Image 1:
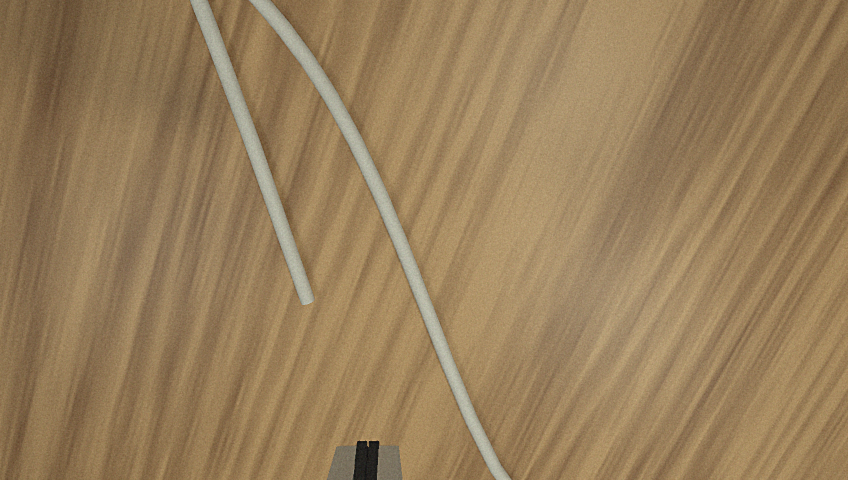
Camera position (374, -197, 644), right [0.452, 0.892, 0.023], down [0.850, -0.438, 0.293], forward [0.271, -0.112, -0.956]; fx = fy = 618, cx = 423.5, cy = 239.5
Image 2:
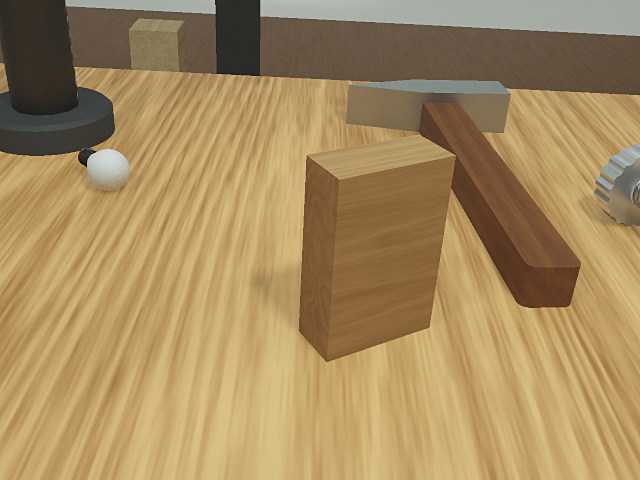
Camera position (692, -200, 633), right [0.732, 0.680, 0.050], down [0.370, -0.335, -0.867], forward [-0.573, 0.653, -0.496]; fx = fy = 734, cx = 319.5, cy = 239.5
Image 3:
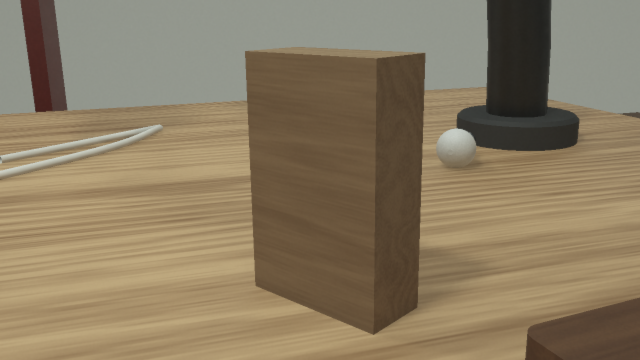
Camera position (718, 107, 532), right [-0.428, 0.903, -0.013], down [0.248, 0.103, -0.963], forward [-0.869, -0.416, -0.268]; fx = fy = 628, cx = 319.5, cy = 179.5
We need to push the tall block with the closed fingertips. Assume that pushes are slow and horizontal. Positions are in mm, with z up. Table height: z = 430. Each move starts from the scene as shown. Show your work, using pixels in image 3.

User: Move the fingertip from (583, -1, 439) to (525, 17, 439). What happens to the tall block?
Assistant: Center of mass: (332, 180)
Path: (190, 330) to (325, 268)
Looking along the push, its line passes 5 mm left of the center of mass.
Pushing on the left turns it clockwise.
Answer: It slides, and turns clockwise by about 20° (seen from above).

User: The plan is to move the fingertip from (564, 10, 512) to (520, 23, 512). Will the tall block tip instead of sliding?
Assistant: Center of mass: (332, 180)
Path: (245, 78) to (347, 65)
The push is 82 mm up, and the edge of the base is 13 mm past the center of mass.
Tipping takes table friction over about 0.2, and most tables have more.
Answer: Yes
